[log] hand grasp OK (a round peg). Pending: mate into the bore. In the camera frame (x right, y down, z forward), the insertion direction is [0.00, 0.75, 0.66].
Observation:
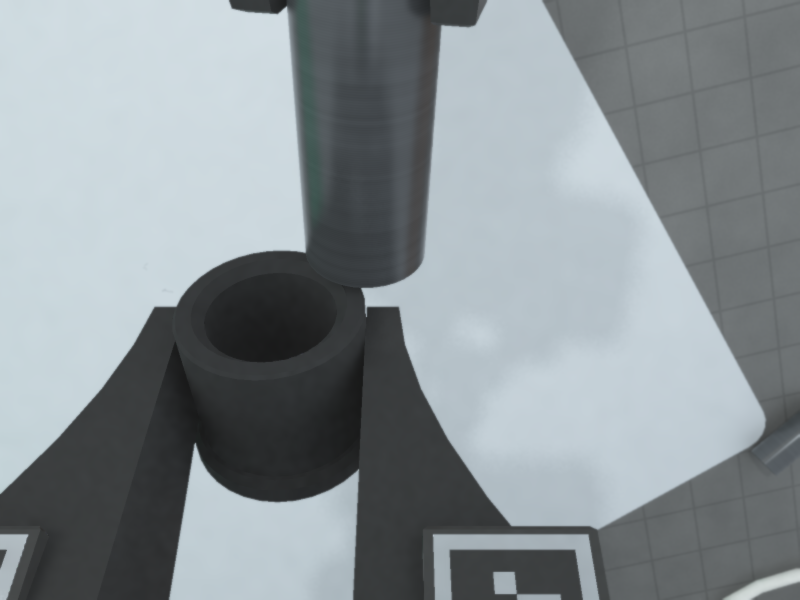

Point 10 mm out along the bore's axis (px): (258, 242)
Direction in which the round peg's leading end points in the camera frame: [-0.03, 0.74, 0.67]
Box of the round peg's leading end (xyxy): [305, 214, 424, 287]
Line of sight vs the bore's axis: 48.8°
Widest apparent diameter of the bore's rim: 135 px
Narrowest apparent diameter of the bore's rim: 87 px
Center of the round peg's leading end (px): (365, 248)
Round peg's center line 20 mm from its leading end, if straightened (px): (359, 112)
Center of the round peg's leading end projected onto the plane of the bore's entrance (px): (365, 255)
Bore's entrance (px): (269, 306)
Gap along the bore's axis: 1.1 mm
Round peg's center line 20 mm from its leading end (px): (365, 113)
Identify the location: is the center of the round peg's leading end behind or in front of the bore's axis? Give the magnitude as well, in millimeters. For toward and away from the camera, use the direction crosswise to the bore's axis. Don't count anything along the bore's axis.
Behind, 8.7 mm
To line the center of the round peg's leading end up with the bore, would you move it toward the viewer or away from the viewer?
Toward
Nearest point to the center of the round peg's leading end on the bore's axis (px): (268, 300)
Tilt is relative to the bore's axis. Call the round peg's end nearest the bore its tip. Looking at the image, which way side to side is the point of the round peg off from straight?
Left
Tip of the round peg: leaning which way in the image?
Left
